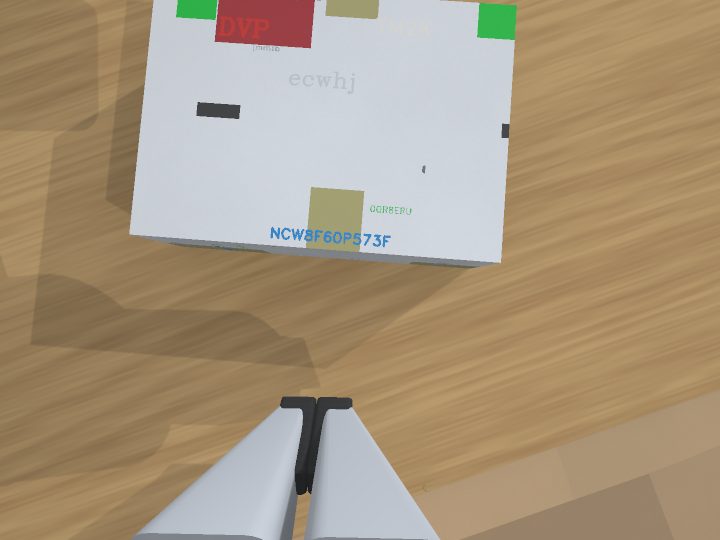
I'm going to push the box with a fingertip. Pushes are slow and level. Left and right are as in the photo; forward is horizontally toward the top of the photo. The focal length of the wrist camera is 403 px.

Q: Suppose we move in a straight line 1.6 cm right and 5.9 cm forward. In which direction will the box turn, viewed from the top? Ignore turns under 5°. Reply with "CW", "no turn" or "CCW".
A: CCW
